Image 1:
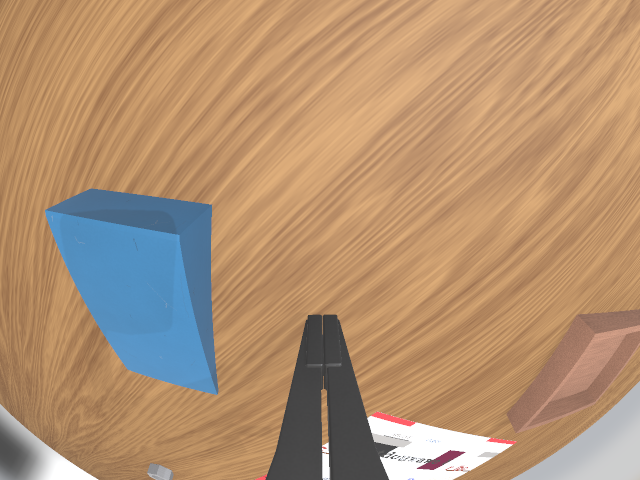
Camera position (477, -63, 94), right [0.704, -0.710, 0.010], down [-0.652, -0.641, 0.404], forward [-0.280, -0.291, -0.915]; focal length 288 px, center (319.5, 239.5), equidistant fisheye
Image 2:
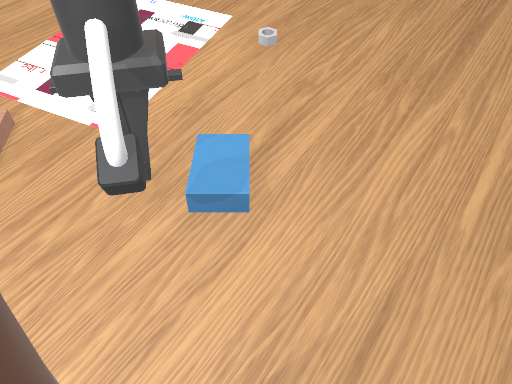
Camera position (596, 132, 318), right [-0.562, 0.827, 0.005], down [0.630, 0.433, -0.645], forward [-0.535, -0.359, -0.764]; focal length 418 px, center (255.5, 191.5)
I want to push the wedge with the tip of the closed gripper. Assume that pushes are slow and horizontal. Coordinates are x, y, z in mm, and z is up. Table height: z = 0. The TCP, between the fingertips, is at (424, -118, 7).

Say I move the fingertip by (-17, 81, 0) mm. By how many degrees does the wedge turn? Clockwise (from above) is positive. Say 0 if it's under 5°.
-35

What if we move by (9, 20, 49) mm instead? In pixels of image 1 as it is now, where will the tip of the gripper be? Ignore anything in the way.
(291, 401)

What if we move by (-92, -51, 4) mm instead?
(276, 445)
